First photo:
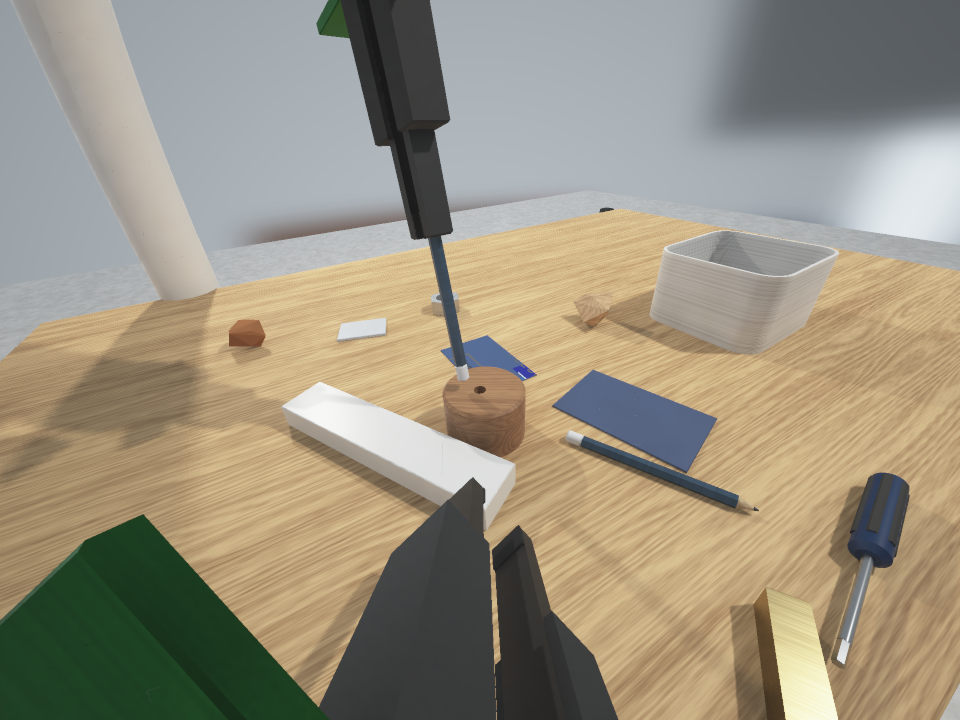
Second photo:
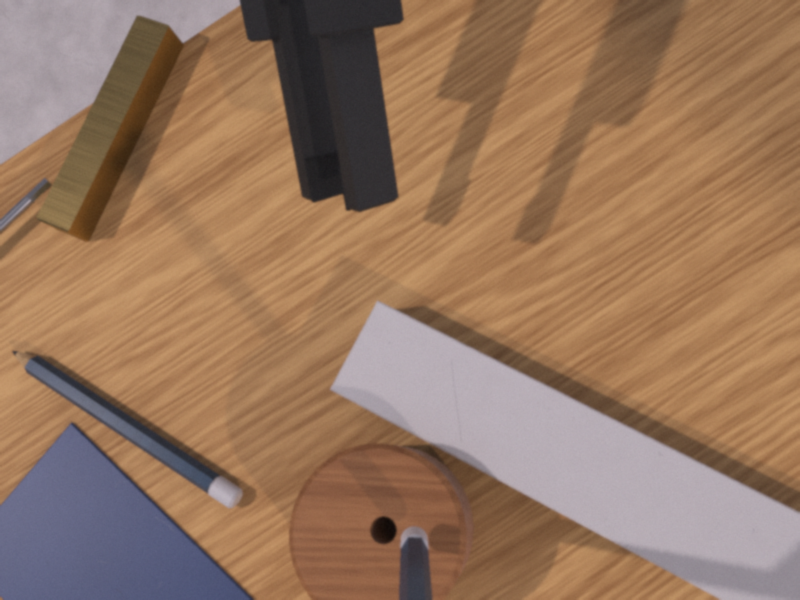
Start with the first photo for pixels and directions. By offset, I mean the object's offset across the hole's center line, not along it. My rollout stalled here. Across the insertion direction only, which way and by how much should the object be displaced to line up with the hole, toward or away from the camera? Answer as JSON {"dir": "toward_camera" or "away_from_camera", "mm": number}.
{"dir": "toward_camera", "mm": 3.1}
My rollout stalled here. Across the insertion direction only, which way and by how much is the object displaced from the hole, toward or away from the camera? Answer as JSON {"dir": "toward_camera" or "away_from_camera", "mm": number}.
{"dir": "away_from_camera", "mm": 3.1}
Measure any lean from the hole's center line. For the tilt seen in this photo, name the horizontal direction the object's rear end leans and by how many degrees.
Left, 6°
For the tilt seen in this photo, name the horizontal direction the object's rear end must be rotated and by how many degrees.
Right, 6°
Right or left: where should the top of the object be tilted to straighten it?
right
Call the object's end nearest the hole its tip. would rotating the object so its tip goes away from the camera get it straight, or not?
yes
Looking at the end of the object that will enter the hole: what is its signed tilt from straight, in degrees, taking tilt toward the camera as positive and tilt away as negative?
11°
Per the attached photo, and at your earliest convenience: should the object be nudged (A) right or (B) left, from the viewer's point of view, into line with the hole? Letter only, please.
A
